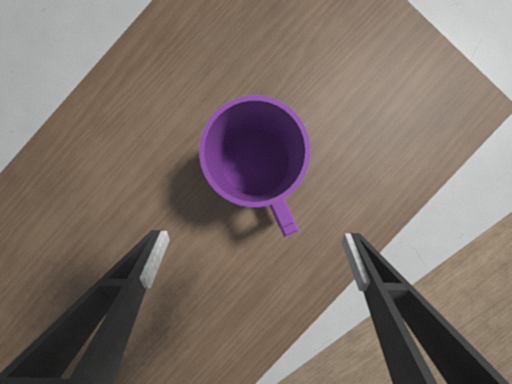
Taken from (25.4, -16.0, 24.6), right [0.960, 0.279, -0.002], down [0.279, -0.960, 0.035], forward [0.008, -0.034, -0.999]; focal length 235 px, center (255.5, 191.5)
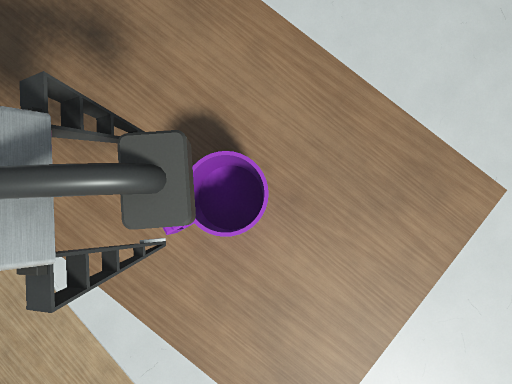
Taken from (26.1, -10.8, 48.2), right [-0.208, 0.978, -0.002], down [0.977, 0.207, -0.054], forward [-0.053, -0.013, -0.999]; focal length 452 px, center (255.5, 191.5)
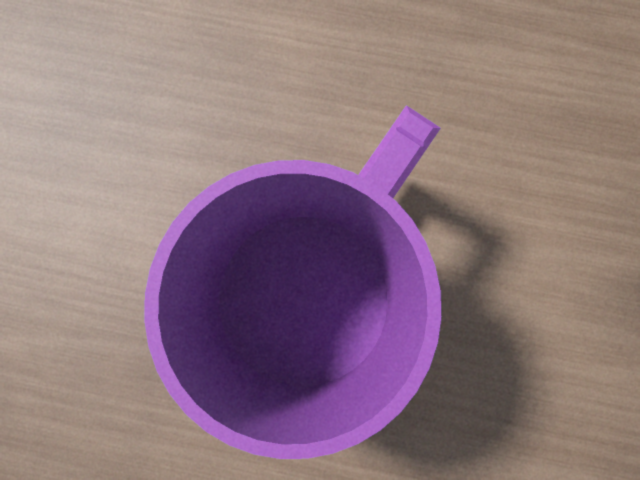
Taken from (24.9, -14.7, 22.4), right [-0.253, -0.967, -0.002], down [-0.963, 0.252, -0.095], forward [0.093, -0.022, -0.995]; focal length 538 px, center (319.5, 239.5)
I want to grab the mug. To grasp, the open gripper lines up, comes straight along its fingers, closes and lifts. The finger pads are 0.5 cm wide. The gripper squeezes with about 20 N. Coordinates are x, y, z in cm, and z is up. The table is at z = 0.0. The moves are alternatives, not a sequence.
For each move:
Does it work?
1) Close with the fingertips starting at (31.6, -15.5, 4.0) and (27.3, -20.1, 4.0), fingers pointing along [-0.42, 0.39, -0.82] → Yes.
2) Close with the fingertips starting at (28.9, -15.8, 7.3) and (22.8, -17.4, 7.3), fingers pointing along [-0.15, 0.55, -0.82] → No.
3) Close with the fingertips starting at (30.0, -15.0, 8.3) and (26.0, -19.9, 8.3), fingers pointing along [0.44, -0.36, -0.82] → No.
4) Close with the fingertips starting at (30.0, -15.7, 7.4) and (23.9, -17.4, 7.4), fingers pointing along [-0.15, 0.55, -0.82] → No.
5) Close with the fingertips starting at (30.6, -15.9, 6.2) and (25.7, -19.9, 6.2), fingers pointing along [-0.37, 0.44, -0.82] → Yes.
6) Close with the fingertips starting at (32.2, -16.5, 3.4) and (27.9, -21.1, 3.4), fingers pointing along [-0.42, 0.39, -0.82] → No.
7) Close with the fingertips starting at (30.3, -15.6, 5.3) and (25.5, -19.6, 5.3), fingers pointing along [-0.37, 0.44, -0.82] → Yes.
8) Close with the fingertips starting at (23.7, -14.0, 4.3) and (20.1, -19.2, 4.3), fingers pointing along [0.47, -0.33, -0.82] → No.
